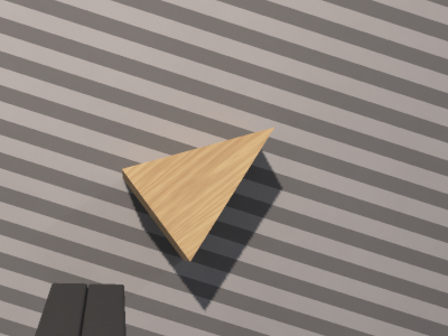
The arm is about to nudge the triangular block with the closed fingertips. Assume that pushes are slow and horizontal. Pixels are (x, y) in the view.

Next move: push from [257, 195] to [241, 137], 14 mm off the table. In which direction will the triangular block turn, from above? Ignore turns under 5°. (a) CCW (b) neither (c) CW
a
